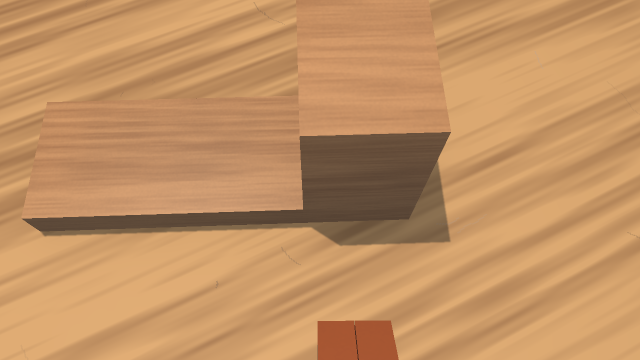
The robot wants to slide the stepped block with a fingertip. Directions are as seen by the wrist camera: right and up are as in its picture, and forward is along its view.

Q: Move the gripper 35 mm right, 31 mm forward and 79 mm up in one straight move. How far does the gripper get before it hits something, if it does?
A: About 43 mm

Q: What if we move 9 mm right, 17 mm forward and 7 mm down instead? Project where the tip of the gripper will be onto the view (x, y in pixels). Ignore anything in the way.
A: [383, 354]

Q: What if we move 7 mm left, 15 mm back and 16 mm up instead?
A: [323, 295]
